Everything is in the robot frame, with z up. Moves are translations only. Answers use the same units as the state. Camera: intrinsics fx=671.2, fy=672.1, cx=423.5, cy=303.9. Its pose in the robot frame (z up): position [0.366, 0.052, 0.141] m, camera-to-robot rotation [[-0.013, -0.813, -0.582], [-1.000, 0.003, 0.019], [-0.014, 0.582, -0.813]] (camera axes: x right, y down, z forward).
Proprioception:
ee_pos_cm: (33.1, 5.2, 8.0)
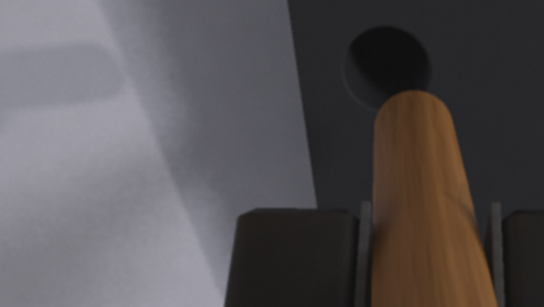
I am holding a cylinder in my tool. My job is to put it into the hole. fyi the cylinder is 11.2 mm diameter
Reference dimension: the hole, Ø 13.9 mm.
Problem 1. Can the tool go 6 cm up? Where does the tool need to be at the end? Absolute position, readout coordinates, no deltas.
(33.1, 5.2, 14.0)
